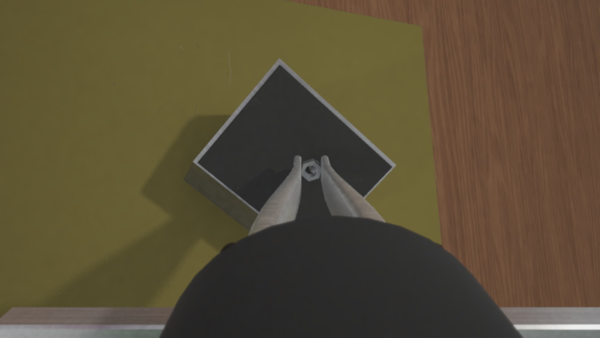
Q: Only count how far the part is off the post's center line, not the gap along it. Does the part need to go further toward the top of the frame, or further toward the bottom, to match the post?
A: Further toward the bottom
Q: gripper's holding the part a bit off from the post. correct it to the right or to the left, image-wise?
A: to the right
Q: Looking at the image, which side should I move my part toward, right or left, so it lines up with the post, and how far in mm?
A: Right, 2.7 mm
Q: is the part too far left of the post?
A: yes
